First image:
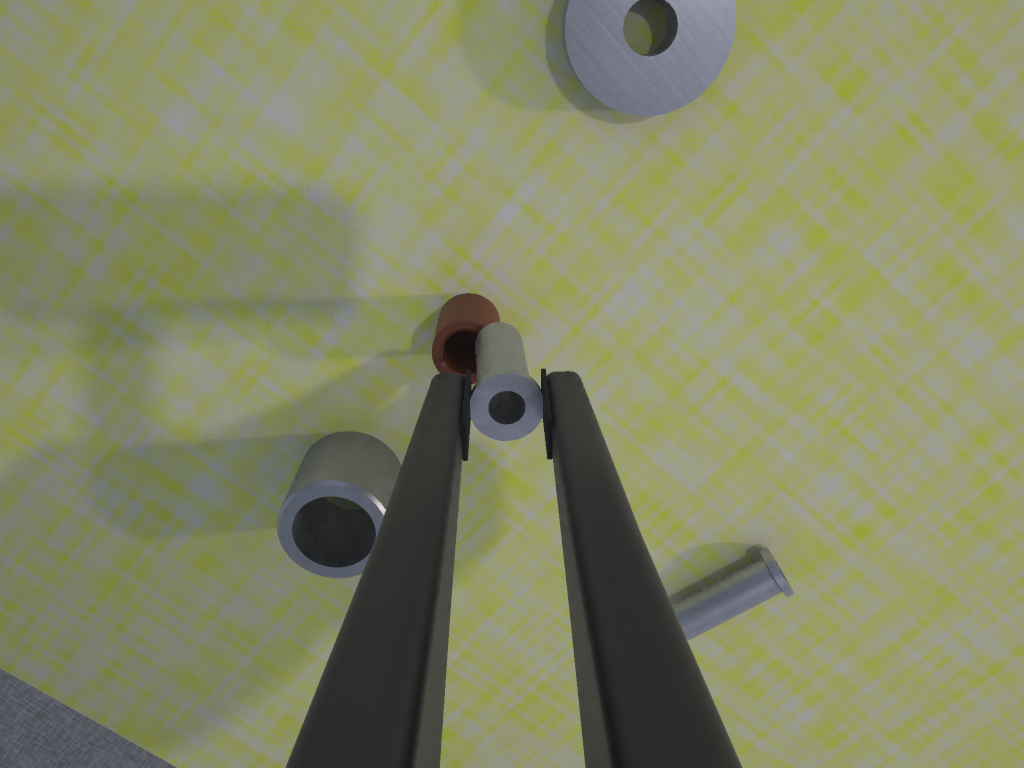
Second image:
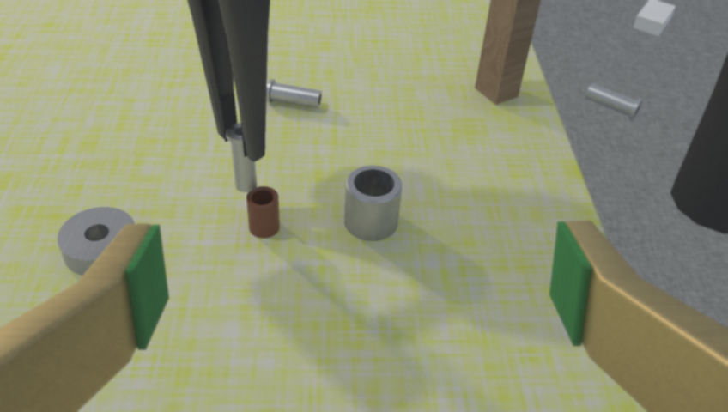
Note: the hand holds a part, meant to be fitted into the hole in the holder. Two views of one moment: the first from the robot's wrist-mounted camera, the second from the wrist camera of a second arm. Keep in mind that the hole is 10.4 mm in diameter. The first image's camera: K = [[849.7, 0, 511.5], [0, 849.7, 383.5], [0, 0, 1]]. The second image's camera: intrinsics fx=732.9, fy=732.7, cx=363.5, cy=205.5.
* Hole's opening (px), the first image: (466, 353)
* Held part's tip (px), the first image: (498, 344)
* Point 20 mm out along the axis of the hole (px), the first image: (462, 389)
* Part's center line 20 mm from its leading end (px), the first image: (503, 383)
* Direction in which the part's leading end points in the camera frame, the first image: [-0.06, -0.42, 0.91]
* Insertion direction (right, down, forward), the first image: [-0.01, -0.39, 0.92]
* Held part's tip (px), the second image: (246, 185)
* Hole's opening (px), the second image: (262, 196)
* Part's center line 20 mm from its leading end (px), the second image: (243, 150)
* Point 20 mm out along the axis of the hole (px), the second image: (260, 163)
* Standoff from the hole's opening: 3.9 mm
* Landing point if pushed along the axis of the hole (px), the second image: (246, 191)
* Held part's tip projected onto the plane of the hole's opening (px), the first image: (498, 338)

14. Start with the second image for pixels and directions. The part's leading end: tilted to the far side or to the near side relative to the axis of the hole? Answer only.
Near side

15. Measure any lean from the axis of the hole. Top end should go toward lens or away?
toward

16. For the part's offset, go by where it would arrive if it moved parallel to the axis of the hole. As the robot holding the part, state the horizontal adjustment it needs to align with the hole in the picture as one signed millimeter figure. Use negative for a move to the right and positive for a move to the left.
-7.1 mm

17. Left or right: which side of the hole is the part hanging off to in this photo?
left

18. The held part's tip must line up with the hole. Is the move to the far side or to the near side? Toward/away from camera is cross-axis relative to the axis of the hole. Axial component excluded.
Near side

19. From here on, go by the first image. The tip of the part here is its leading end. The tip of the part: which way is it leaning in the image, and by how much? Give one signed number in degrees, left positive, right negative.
2.9°

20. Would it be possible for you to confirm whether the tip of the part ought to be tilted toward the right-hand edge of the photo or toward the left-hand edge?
It ought to be tilted toward the right-hand edge.
